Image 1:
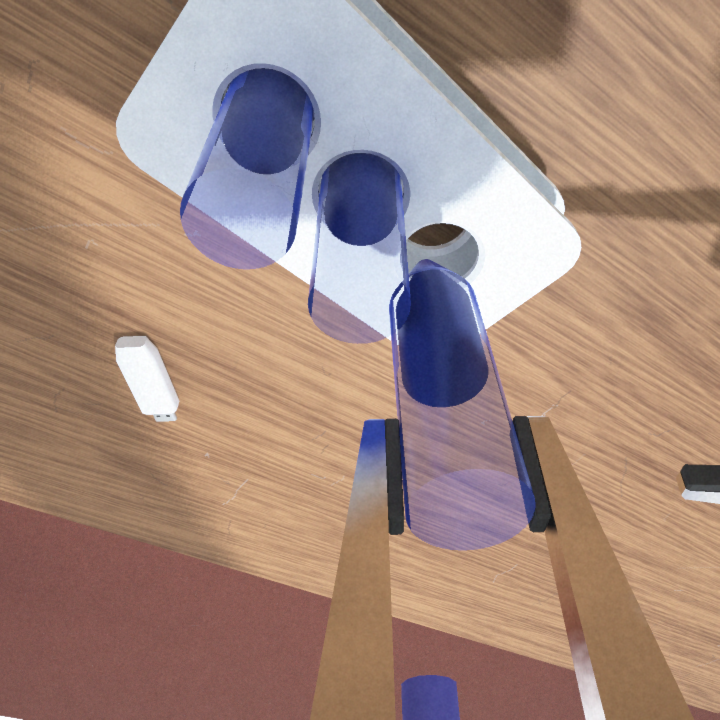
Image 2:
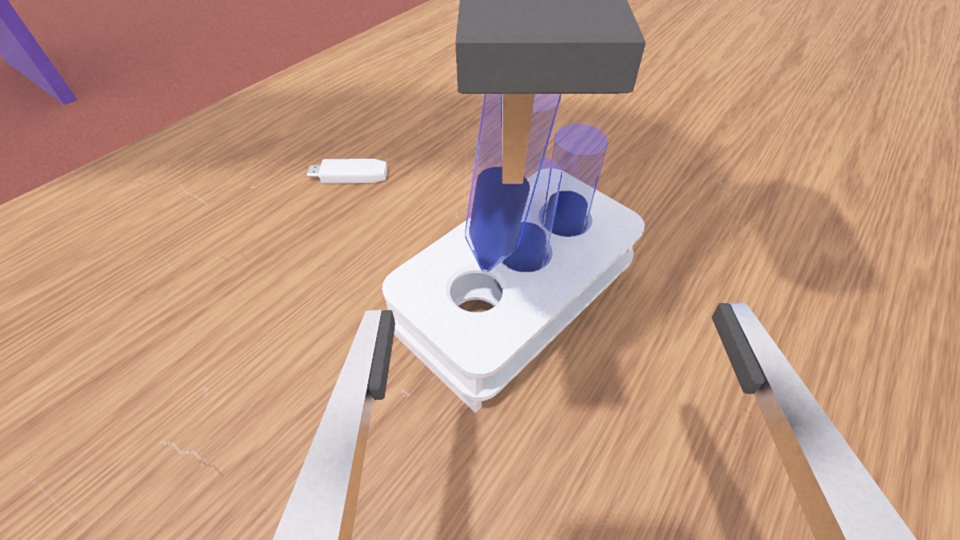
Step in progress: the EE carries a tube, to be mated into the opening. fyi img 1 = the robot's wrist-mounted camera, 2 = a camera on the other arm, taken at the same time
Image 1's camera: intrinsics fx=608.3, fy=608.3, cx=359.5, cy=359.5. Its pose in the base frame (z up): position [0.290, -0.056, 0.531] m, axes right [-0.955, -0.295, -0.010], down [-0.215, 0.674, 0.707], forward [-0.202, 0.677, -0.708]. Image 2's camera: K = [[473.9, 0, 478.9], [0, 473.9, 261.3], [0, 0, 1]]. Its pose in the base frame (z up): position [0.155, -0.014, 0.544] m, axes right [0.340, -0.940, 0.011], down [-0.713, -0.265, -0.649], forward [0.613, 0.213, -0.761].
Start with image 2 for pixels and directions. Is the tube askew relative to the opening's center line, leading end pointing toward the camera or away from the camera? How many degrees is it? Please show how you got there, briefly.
Leading end at (485, 267)
30 mm back along its center line: (499, 203)
If it were straight, that would be at (487, 201)
The difference has a component of 1.4 px toward the camera
At about 2.33 px/mm, that's 1.4 / 2.33 = 0.6 mm
Its rear end leans asin(0.6 / 30) = 1° that way, so its leading end points away from the camera
Final answer: away, 1°
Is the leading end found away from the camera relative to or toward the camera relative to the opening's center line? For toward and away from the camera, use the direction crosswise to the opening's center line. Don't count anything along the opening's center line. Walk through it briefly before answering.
Image 2: leading end at (485, 267), opening at (476, 288)
Image 1: leading end at (425, 267), opening at (439, 260)
Let g be the gap along the axis, d the offset away from image 2's camera, and s the offset to the right in image 2
s ≈ 3.0 mm
In image 2 it looks 7.2 mm out along the axis: 0.61 g + 0.8 d - 0.01 s = 7.2
In image 1 it looks -3.3 mm across the axis (right is positive): -0.98 d + 0.18 s = -3.3
Solving: g = 6.7 mm, d = 3.9 mm
Final answer: away
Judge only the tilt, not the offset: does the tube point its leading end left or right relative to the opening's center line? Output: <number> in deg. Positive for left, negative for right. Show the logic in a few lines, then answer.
Leading end at (485, 267)
30 mm back along its center line: (499, 203)
If it were straight, that would be at (487, 201)
The difference has a component of 11.5 px right
At about 3.42 px/mm, that's 11.5 / 3.42 = 3.4 mm
Its rear end leans asin(3.4 / 30) = 7° that way, so its leading end points left
Final answer: +7
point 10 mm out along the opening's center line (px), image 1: (443, 286)
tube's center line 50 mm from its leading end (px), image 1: (454, 426)
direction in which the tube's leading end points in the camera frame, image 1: [-0.01, -0.62, 0.78]
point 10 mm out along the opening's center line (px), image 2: (476, 269)
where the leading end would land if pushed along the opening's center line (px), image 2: (485, 279)
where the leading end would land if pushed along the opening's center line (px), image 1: (423, 250)
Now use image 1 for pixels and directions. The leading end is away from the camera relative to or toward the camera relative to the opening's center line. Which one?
toward
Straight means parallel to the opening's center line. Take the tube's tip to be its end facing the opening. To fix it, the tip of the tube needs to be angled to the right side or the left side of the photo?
It needs to be angled to the right side.
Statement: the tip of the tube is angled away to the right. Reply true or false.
false
